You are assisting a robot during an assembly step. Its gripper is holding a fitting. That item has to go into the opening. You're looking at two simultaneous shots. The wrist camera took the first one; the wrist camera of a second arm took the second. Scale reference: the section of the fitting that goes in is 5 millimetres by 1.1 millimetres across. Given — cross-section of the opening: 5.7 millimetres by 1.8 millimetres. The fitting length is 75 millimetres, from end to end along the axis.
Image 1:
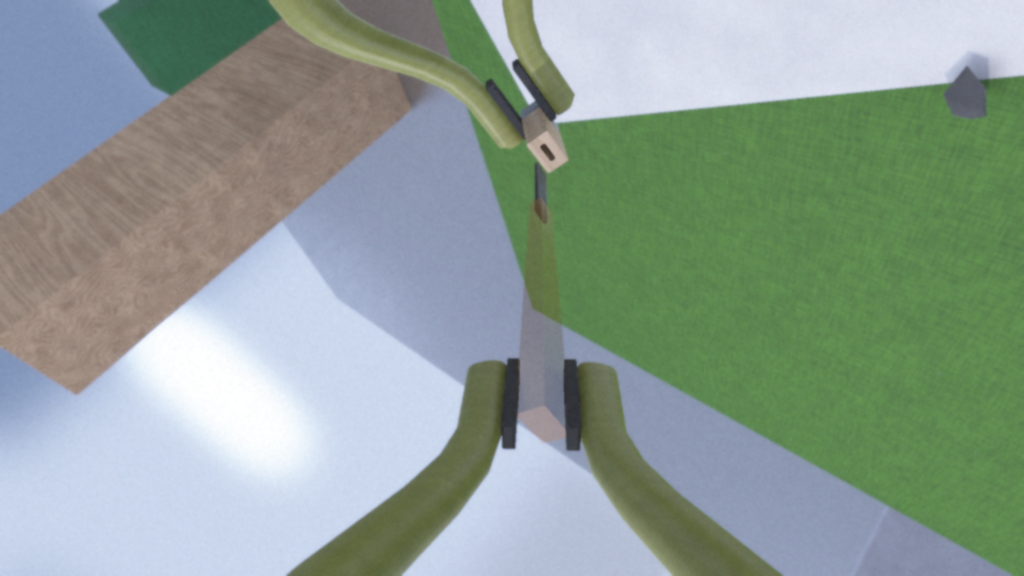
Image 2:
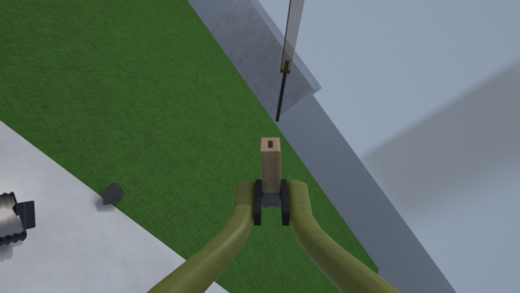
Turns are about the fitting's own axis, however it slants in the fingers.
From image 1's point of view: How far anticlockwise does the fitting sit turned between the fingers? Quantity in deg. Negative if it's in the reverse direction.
27.1

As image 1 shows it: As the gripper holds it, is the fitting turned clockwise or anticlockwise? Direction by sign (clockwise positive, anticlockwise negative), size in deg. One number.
-27.1
